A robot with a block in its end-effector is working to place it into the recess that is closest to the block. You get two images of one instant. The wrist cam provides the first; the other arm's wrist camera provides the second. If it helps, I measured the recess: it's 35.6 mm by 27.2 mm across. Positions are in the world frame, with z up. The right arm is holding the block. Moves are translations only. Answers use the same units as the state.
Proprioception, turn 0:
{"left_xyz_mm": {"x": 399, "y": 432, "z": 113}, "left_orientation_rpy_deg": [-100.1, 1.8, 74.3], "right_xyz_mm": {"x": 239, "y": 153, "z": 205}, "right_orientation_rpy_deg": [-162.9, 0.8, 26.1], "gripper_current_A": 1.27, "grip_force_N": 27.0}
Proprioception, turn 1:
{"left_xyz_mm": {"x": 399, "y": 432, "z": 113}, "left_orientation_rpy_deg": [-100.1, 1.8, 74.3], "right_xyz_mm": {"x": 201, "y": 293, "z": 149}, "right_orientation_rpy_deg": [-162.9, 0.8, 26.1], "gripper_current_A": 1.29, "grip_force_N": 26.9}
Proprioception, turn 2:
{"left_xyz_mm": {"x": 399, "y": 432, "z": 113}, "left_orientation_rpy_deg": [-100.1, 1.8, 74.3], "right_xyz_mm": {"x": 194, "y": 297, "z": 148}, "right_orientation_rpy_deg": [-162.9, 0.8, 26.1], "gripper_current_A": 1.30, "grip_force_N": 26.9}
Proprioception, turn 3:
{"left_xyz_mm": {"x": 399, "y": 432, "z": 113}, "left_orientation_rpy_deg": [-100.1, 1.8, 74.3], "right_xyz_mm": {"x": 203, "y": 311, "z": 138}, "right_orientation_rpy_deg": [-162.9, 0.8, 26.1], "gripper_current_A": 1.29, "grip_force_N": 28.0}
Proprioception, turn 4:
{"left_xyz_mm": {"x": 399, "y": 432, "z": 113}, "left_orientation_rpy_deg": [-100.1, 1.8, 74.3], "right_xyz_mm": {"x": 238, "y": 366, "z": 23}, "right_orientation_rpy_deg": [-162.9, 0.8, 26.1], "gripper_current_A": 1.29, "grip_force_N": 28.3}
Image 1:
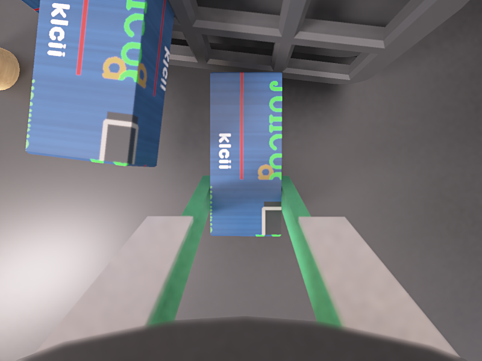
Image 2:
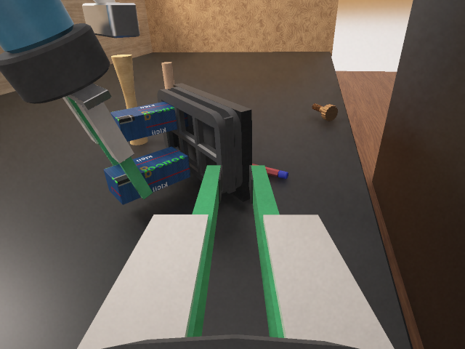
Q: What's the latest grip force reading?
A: 28.3 N

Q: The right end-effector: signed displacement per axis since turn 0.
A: {"x": -1, "y": 213, "z": -182}

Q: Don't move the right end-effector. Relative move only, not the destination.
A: {"x": 0, "y": 0, "z": 0}
